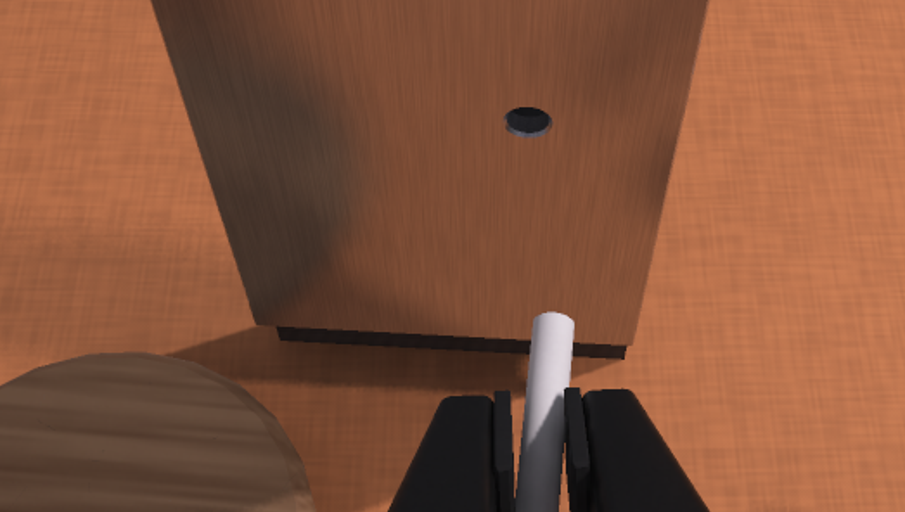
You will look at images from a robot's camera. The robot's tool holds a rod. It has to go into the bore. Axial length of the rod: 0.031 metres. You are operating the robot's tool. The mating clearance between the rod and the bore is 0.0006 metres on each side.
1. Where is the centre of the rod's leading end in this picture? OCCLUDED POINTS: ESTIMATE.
[553, 321]

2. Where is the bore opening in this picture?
[527, 122]

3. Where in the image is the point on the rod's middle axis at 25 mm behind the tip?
[537, 494]

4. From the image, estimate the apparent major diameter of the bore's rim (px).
43 px

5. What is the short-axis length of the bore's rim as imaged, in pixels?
26 px

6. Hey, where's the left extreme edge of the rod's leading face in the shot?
[533, 319]

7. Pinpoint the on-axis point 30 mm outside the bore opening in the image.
[518, 286]

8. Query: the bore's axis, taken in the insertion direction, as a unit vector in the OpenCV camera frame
[0.04, -0.87, 0.49]

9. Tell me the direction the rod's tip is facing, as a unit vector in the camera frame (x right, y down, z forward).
[0.08, -0.87, 0.49]

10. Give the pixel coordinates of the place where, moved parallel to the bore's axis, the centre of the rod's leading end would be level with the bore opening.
[563, 83]

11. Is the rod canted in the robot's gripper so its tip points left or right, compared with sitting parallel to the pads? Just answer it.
right

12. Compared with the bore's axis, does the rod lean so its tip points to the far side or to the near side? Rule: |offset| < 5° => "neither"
neither

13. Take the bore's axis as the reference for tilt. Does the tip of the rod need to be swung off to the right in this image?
No.

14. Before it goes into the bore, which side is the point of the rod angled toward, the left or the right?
It's angled toward the right.

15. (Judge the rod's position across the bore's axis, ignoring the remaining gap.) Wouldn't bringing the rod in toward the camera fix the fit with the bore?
No

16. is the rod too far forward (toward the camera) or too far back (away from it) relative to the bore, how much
too far forward, 10 mm

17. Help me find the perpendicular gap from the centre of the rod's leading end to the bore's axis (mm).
11 mm

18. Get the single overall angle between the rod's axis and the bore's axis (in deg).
3°
